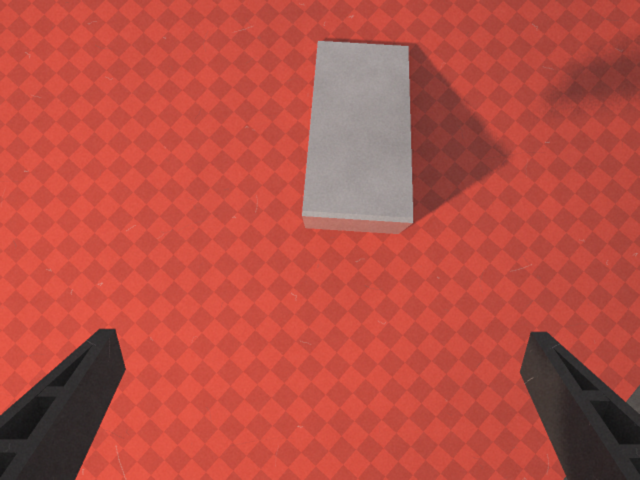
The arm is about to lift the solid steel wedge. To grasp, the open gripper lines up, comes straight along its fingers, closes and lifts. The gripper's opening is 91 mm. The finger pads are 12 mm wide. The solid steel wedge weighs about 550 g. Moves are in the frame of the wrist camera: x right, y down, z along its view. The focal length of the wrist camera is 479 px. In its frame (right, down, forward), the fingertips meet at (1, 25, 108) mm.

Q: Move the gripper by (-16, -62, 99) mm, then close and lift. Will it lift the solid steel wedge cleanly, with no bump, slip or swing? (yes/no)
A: no

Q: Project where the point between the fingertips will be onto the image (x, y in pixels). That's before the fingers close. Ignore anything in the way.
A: (283, 154)

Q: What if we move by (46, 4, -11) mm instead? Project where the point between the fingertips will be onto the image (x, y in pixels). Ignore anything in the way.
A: (551, 385)

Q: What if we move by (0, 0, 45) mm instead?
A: (321, 318)
